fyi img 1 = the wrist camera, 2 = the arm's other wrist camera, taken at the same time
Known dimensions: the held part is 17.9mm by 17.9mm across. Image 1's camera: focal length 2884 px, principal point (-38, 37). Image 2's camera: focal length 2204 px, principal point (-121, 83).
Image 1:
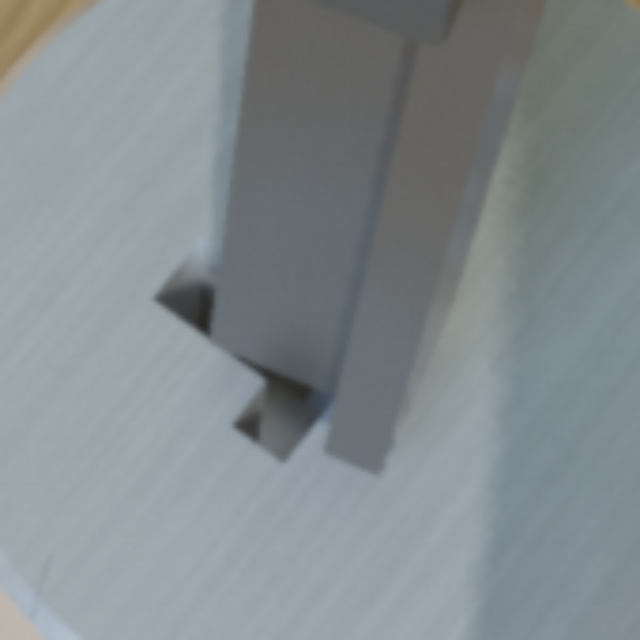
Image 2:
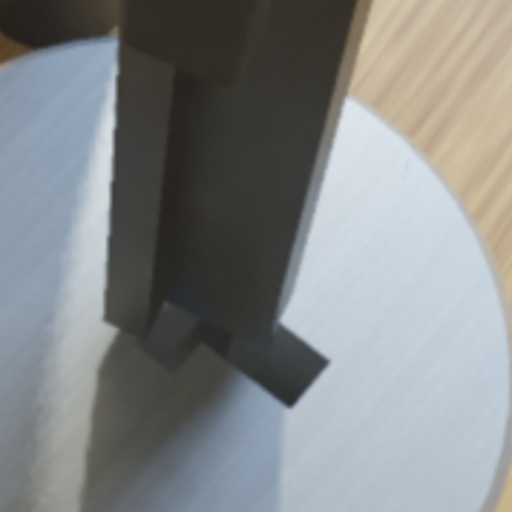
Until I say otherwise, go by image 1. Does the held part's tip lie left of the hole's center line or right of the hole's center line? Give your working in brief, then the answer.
Tip at (319, 353), hole at (260, 325)
Gap along the axis ≈ 3.4 mm
Pushed straight in, it lands at (317, 367)
Its miss has a component of 61.9 px right
Scale that way ≈ 11.45 px/mm
Offset = 61.9 / 11.45 = 5.4 mm
Answer: Right
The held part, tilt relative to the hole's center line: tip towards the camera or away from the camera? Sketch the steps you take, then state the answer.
If it were straight, the held part would be seen about 22° from end-on
It's seen about 23° from end-on
Its top leans 23 - 22 = 1° away from the camera, so its tip points towards the camera
Answer: Towards
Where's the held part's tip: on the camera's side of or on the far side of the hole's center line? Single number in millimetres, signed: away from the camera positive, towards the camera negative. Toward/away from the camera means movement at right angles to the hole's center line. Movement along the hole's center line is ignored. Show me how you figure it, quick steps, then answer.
Image 1: tip at (319, 353), hole at (260, 325)
Image 2: tip at (206, 291), hole at (246, 336)
Let g be the gap along the axis, d the offset away from image 1's camera, and s the offset to the right in image 1
s ≈ 5.4 mm
In image 1 it looks -1.7 mm out along the axis: 0.37 g + 0.93 d - 0.03 s = -1.7
In image 2 it looks 3.6 mm out along the axis: 0.37 g - 0.92 d - 0.08 s = 3.6
Solving: g = 3.4 mm, d = -3.0 mm
Answer: -3.0
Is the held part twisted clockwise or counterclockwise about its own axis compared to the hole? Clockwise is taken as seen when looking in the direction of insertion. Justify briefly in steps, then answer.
Across its tip, its midline runs from (236, 319) to (404, 387)
Matched to the hole, that would run from (247, 302) to (393, 405)
So it's rolled about 14° counterclockwise
Answer: Counterclockwise
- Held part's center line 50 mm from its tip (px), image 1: (378, 79)
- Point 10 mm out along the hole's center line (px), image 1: (266, 281)
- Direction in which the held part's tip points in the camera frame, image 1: [0.02, 0.49, 0.87]
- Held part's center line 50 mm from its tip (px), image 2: (239, 103)
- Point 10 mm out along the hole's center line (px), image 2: (255, 303)
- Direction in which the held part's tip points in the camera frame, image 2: [0.07, 0.44, 0.90]
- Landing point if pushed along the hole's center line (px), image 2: (204, 302)
